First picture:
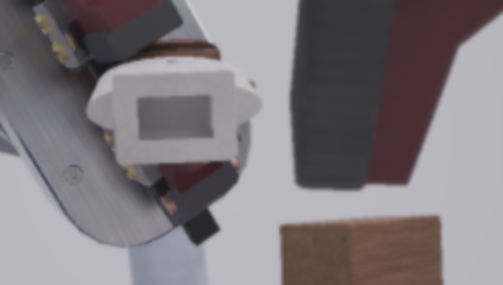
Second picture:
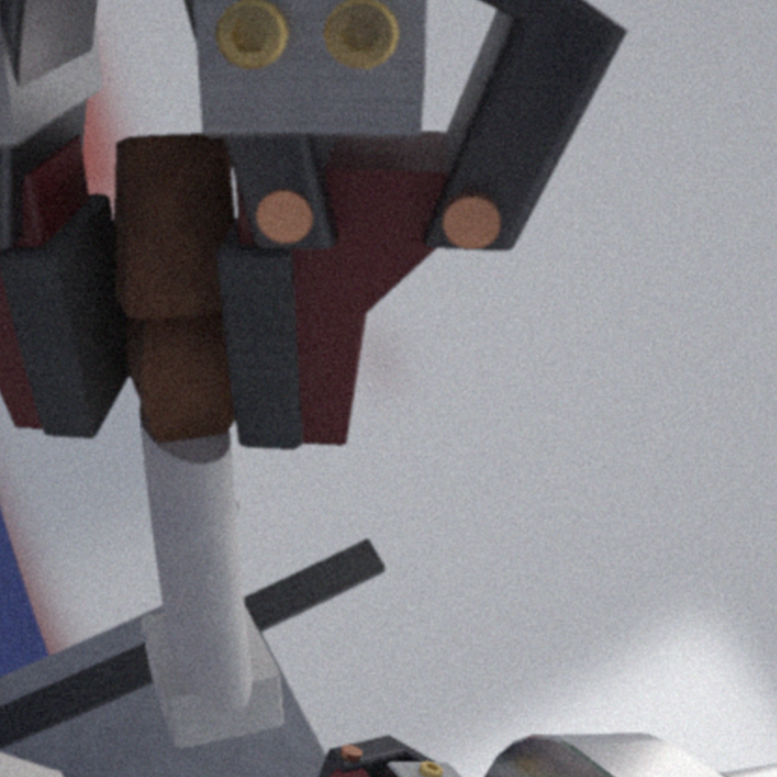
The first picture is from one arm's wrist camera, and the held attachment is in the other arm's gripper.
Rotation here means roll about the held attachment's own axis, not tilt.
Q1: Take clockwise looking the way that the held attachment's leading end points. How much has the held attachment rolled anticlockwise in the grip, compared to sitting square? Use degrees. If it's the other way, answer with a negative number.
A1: 27.0
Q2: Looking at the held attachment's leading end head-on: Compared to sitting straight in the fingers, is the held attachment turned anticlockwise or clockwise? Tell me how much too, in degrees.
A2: clockwise, 27.0°
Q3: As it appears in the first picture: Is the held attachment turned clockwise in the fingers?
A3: yes
